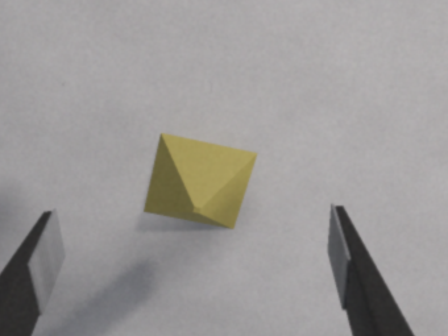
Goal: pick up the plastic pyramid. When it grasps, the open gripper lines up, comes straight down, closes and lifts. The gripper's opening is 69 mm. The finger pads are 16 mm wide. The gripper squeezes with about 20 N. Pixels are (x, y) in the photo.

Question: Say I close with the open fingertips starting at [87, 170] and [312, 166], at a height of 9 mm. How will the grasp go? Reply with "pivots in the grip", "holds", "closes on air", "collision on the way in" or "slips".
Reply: slips
